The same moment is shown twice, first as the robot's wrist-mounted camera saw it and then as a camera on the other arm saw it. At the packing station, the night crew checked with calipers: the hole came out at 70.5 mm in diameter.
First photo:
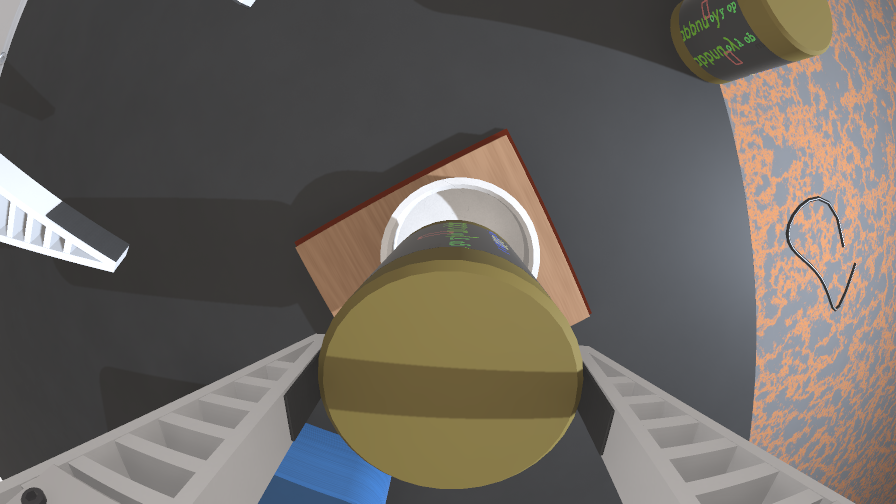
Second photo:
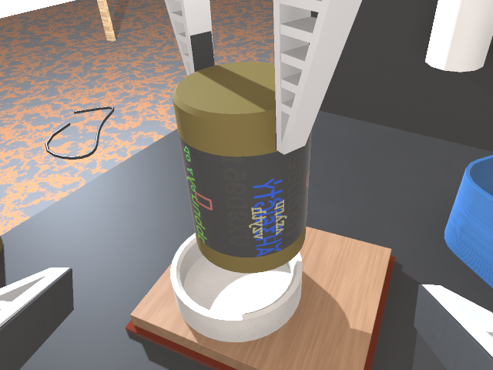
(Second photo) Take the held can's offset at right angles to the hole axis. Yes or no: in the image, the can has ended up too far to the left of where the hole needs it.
No
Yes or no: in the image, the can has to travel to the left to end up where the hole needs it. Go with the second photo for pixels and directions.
Yes
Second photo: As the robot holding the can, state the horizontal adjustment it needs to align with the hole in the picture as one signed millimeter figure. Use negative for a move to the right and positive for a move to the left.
+10.0 mm
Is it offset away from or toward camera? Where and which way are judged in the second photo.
Away
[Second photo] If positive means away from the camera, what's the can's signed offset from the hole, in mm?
+3.6 mm
